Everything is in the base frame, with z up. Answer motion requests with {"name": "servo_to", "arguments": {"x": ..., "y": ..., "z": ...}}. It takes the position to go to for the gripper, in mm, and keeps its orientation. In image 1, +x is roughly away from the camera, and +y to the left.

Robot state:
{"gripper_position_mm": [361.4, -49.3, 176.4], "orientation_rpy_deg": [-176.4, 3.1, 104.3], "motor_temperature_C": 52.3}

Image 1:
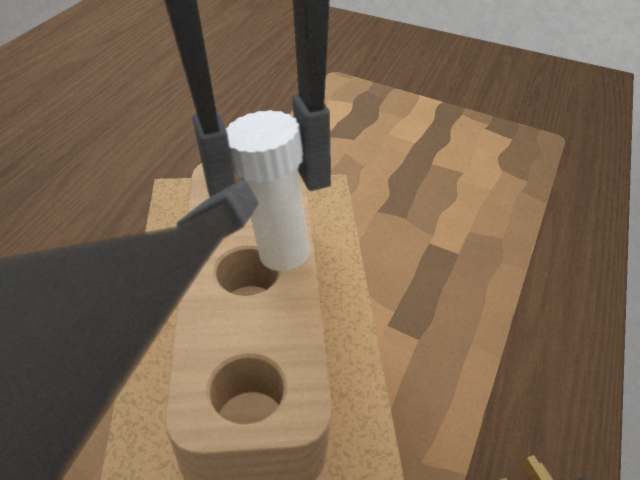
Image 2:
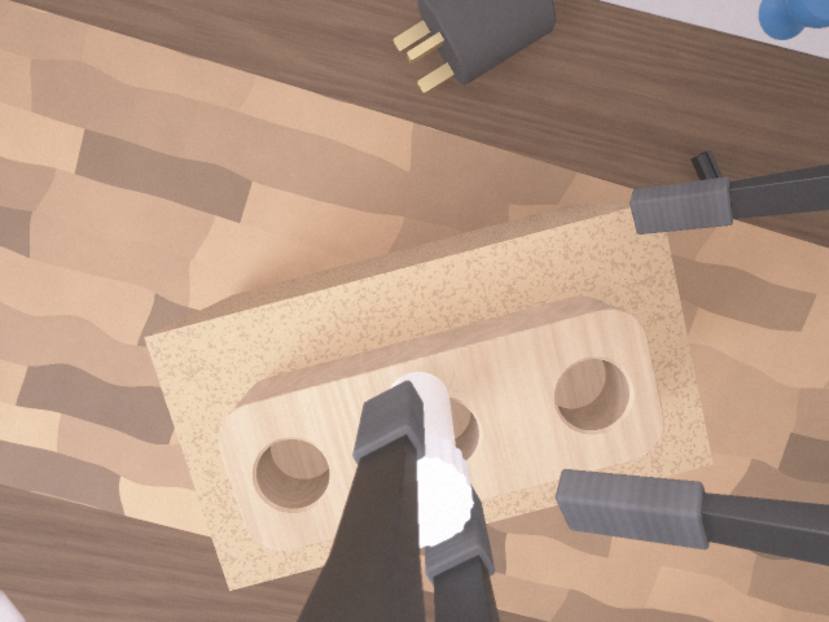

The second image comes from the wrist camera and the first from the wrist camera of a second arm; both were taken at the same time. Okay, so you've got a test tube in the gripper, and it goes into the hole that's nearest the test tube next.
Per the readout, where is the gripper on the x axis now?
361.4
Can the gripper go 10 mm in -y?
{"name": "servo_to", "arguments": {"x": 361.4, "y": -59.3, "z": 176.4}}
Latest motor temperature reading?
52.3 C
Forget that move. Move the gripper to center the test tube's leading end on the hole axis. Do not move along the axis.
{"name": "servo_to", "arguments": {"x": 357.4, "y": -35.8, "z": 176.4}}
